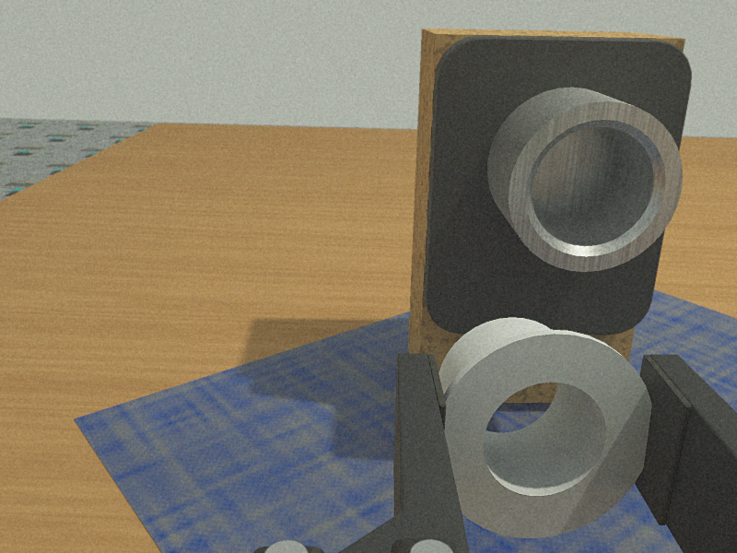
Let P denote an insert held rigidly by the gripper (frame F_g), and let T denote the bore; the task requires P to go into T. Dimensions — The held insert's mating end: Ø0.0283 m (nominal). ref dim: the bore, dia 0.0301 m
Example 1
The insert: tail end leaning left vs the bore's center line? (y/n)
no
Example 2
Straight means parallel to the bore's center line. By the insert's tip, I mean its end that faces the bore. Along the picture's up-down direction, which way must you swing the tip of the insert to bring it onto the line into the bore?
Upward
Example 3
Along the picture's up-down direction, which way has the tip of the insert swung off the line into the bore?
Downward
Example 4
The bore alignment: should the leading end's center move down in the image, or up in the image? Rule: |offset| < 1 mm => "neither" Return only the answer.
up
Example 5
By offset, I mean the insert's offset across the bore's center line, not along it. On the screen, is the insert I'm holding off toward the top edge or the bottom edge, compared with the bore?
bottom
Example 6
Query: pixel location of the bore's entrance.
(595, 190)
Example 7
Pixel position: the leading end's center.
(506, 384)
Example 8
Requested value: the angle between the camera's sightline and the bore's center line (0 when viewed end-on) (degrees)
24
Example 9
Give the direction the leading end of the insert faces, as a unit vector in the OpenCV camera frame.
[-0.10, -0.27, 0.96]
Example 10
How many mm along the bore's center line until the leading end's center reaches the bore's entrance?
43.2 mm
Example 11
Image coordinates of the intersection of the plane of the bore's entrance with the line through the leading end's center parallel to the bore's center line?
(471, 297)
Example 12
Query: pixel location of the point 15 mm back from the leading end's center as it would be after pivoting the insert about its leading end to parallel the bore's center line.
(523, 427)
